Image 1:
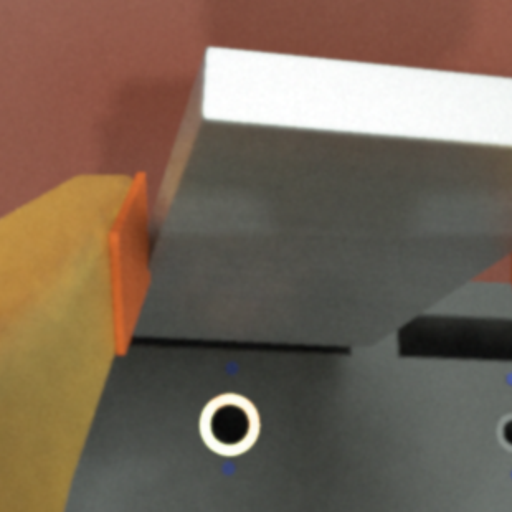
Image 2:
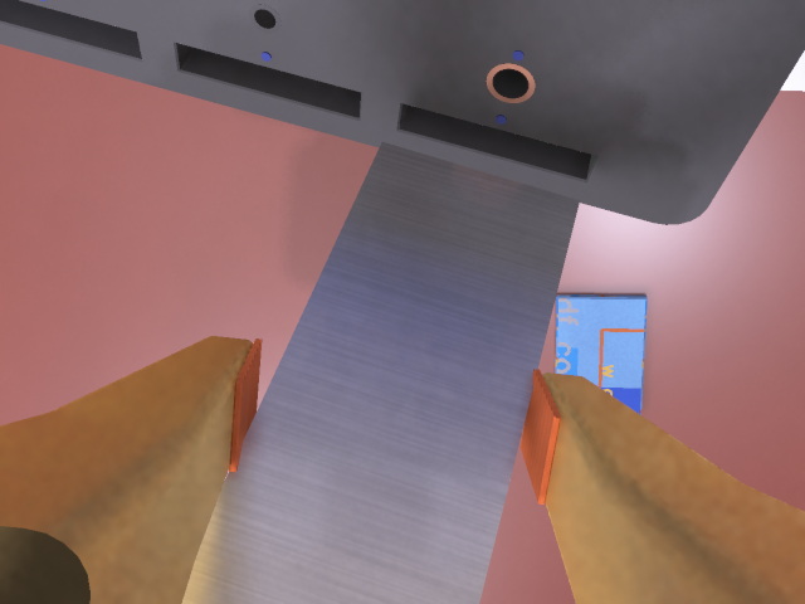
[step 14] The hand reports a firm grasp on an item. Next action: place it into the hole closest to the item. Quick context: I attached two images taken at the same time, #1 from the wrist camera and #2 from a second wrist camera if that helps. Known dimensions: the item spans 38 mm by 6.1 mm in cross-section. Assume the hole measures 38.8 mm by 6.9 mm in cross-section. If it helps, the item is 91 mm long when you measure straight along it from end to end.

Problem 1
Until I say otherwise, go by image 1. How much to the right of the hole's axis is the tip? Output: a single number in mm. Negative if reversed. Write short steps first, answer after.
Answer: Tip at (249, 321), hole at (233, 327)
Gap along the axis ≈ 12.5 mm
Pushed straight in, it lands at (239, 337)
Its miss has a component of 6.2 px right
Scale that way ≈ 6.13 px/mm
Offset = 6.2 / 6.13 = 1.0 mm
Answer: 1.0
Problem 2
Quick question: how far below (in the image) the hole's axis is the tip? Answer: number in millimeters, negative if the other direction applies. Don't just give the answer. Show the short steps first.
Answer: Tip at (249, 321), hole at (233, 327)
Gap along the axis ≈ 12.5 mm
Pushed straight in, it lands at (239, 337)
Its miss has a component of 10.0 px toward the bottom of the picture
Scale that way ≈ 6.15 px/mm
Offset = 10.0 / 6.15 = 1.6 mm
Answer: 1.6
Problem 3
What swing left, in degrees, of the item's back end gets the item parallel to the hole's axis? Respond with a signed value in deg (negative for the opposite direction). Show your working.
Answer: Tip at (249, 321)
50 mm back along its center line: (323, 234)
If it were straight, that would be at (311, 227)
The difference has a component of 12.9 px right
At about 8.67 px/mm, that's 12.9 / 8.67 = 1.5 mm
Its back end leans asin(1.5 / 50) = 2° that way, so its tip points left
Answer: 2
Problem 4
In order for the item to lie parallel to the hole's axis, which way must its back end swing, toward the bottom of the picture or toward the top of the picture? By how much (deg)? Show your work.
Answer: Tip at (249, 321)
50 mm back along its center line: (323, 234)
If it were straight, that would be at (311, 227)
The difference has a component of 6.9 px toward the bottom of the picture
At about 8.5 px/mm, that's 6.9 / 8.5 = 0.8 mm
Its back end leans asin(0.8 / 50) = 1° that way, so its tip points toward the top of the picture
Answer: up, 1°
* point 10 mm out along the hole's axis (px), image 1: (241, 313)
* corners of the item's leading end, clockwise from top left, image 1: (125, 294), (369, 308), (370, 347), (122, 335)
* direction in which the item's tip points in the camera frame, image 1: [-0.23, 0.37, 0.90]
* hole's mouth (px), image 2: (494, 143)
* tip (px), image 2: (477, 181)
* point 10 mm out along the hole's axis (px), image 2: (483, 179)
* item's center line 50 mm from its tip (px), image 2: (397, 405)
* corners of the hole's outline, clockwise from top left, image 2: (401, 104), (595, 157), (585, 181), (398, 130)
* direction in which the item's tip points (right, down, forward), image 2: [0.30, -0.77, 0.57]
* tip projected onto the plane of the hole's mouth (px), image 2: (491, 136)
